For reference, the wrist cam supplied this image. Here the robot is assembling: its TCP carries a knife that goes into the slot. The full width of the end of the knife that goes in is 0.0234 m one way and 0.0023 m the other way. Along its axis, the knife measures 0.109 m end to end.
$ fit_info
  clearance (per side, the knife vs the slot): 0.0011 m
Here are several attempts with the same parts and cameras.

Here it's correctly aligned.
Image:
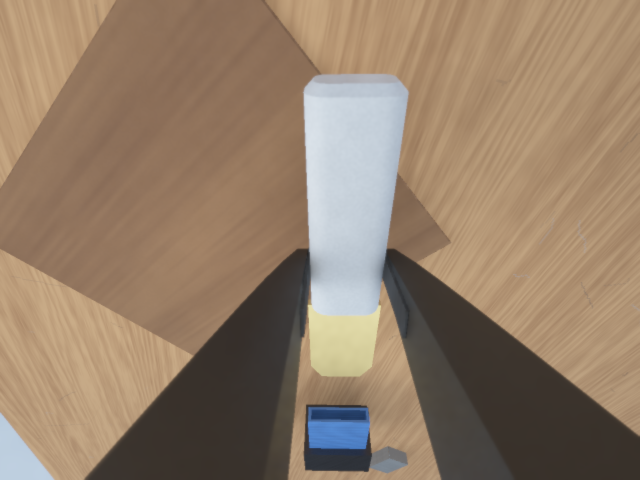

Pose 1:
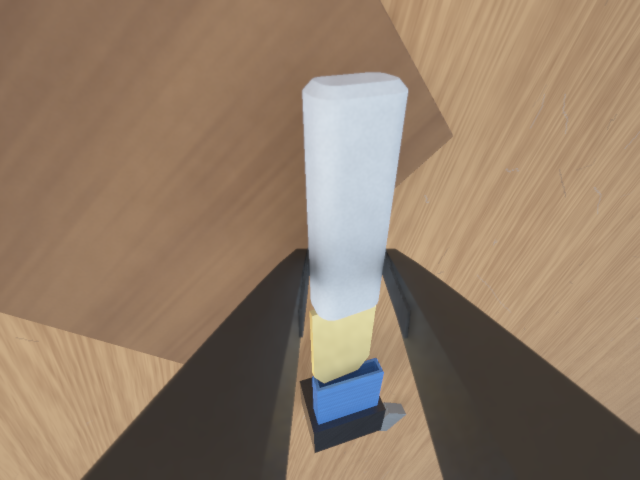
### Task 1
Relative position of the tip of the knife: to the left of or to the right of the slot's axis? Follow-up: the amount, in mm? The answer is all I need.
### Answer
left, 3.0 mm
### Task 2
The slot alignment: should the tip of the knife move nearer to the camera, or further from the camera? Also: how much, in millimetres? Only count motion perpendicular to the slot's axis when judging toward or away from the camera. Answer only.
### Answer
further, 1.0 mm
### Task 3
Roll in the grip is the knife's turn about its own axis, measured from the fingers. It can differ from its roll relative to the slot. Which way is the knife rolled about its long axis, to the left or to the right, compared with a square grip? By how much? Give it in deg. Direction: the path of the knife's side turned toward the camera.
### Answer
right, 24°
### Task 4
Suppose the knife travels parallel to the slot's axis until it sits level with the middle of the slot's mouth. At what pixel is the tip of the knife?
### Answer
(340, 375)
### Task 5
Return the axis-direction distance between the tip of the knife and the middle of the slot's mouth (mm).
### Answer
0.2 mm

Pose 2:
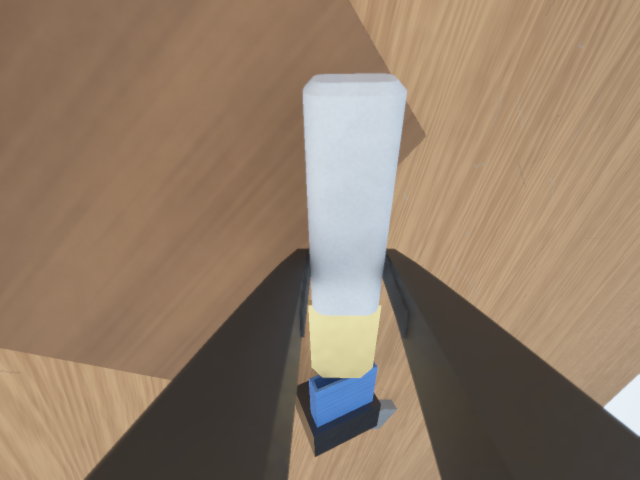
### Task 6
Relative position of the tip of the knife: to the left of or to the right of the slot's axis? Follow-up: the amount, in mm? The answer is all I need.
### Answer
left, 0.8 mm
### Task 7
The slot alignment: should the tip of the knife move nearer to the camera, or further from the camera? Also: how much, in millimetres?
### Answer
further, 3.1 mm
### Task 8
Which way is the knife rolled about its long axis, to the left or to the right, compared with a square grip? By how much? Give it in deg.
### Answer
0°
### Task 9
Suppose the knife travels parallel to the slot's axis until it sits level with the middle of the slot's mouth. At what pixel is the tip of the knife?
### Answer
(341, 379)
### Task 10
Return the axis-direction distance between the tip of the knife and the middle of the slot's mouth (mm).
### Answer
2.1 mm

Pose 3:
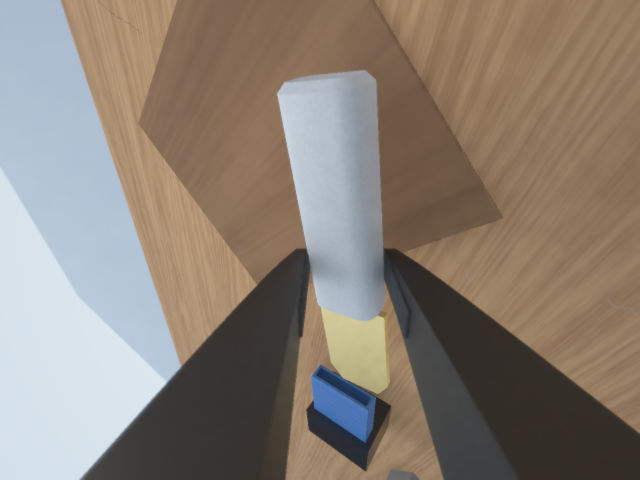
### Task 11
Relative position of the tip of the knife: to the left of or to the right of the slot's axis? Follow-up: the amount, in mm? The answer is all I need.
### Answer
right, 7.4 mm
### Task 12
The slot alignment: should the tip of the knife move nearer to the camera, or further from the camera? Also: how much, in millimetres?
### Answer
further, 6.4 mm
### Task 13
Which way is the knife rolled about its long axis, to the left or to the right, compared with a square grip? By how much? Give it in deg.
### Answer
left, 31°
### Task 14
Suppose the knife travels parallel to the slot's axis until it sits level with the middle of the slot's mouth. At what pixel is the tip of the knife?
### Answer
(359, 402)
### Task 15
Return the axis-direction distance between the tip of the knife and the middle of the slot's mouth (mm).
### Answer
12.9 mm

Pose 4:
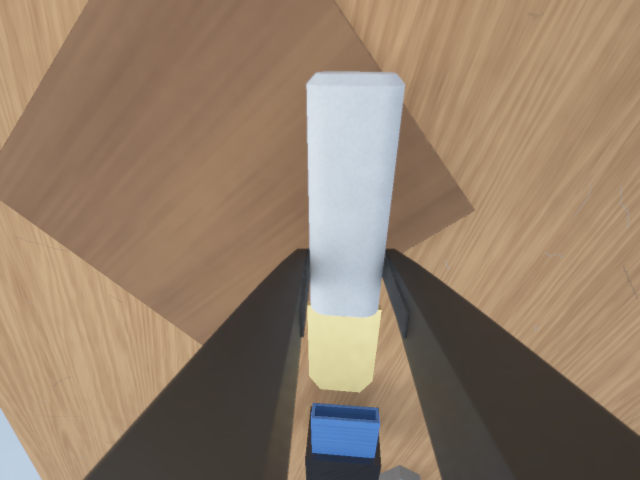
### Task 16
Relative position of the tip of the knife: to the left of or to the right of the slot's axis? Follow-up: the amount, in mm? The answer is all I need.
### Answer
left, 2.7 mm
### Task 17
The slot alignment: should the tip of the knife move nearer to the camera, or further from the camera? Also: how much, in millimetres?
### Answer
further, 1.7 mm
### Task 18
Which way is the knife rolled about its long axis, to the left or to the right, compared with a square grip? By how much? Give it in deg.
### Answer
left, 4°
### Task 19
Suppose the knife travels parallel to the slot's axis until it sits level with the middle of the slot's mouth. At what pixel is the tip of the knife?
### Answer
(338, 416)
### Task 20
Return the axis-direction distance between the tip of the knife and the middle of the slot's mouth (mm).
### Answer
18.4 mm

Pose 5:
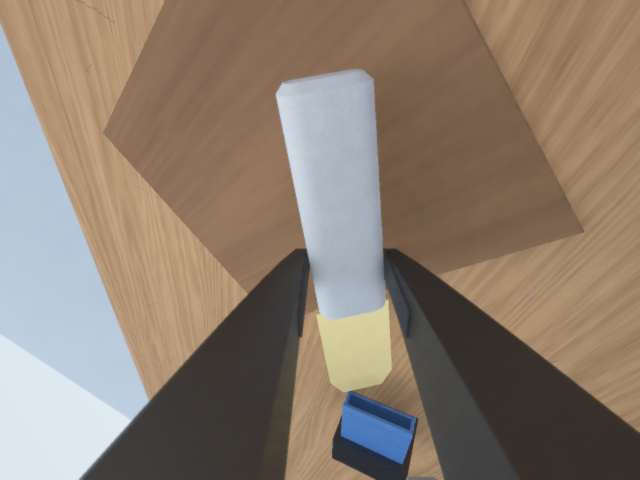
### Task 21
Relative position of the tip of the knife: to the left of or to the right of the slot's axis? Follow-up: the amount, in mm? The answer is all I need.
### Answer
left, 7.9 mm
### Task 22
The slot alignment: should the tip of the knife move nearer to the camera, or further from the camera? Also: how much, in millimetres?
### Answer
nearer, 1.2 mm
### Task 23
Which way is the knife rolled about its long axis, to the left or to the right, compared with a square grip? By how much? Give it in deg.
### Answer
right, 9°
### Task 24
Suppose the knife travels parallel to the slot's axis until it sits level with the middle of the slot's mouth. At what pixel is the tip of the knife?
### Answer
(360, 403)
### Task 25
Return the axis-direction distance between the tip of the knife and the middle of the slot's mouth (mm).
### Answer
12.8 mm
